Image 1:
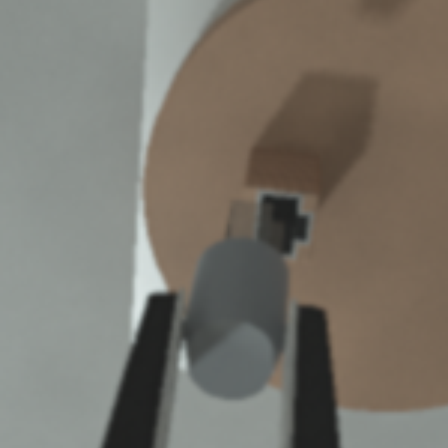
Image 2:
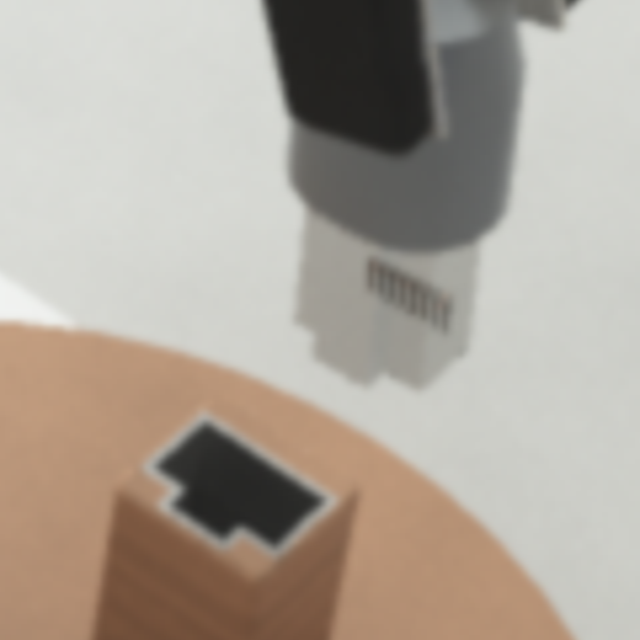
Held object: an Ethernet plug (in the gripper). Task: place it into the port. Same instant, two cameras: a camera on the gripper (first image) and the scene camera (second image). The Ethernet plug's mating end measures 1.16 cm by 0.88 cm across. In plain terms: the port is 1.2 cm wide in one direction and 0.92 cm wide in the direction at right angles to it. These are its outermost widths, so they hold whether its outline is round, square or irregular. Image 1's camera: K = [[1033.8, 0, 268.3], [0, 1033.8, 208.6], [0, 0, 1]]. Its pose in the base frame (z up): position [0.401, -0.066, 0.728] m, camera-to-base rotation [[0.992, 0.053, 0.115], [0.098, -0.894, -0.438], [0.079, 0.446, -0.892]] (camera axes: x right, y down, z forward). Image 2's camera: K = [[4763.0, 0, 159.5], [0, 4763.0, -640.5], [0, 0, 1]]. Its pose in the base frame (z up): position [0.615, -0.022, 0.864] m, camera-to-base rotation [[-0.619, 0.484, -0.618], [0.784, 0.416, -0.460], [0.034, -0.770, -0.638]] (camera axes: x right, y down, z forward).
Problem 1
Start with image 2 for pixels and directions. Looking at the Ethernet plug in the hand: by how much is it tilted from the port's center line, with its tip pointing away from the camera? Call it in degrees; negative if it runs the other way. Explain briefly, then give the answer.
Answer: If it were straight, the Ethernet plug would be seen about 46° from end-on
It's seen about 48° from end-on
Its rear end leans 48 - 46 = 2° away from the camera, so its tip points towards the camera
So: -2
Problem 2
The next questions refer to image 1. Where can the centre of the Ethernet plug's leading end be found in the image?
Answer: (249, 231)
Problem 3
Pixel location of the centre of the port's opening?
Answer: (277, 225)
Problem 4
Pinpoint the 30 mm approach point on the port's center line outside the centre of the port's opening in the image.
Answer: (267, 310)
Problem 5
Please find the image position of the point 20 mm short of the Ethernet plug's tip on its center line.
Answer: (239, 302)
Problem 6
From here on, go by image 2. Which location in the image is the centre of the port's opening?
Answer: (239, 484)
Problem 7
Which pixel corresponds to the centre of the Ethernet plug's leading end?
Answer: (381, 337)
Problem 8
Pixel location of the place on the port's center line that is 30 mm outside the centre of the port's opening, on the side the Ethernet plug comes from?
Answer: (291, 201)
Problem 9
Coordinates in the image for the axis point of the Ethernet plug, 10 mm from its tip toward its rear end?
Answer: (391, 236)
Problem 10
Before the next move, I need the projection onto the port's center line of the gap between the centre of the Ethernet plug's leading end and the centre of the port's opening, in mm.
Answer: 17.9
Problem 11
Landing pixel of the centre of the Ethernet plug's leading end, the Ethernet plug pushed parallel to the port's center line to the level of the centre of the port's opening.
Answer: (347, 503)
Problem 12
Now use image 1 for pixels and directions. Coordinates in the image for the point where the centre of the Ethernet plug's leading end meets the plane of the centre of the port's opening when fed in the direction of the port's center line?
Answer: (257, 186)
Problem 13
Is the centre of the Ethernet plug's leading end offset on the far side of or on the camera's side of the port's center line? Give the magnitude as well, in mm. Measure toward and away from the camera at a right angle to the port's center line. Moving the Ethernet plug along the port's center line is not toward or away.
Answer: 7.2 mm to the camera's side
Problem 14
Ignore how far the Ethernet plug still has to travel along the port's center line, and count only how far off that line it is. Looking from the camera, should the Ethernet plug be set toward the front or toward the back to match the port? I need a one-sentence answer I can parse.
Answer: It should be set toward the back.
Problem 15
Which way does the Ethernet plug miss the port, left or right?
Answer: left
